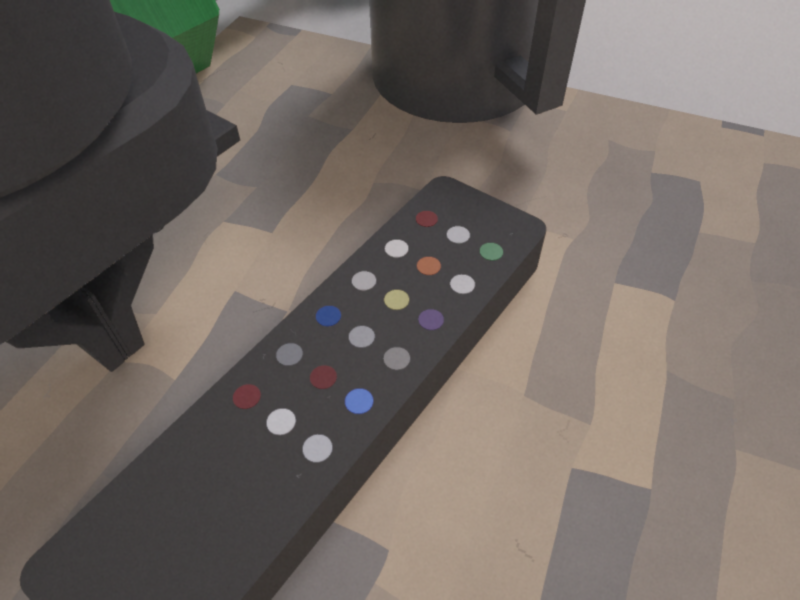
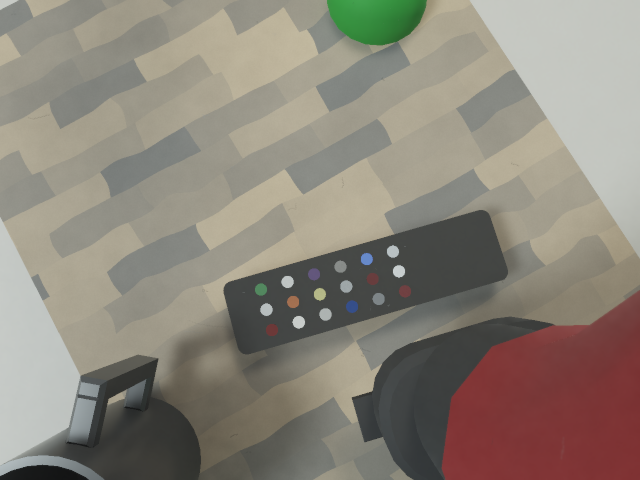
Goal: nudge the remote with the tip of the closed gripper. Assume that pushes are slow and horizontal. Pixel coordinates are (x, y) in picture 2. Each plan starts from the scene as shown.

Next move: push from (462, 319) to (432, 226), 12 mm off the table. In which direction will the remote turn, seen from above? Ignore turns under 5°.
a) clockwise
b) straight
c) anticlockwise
c

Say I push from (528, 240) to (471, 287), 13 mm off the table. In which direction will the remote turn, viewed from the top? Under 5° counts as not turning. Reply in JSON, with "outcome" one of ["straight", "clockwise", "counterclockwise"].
{"outcome": "clockwise"}

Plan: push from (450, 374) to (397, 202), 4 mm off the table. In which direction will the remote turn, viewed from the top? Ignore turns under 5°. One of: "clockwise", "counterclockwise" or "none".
counterclockwise

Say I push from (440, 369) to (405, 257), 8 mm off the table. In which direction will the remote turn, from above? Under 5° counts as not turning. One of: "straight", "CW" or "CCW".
CCW

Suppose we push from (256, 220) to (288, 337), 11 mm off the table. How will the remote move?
It slides, and turns counterclockwise by about 30° (seen from above).
